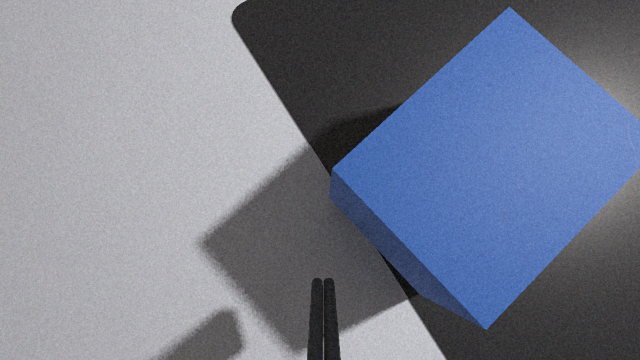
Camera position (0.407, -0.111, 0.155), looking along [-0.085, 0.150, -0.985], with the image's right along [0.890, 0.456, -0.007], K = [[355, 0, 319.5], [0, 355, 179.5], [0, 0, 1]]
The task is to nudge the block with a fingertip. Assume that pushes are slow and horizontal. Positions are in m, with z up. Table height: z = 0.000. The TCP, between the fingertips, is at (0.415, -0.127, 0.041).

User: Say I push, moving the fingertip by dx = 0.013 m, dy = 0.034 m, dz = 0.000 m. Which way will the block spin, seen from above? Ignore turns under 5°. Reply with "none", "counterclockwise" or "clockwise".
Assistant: none
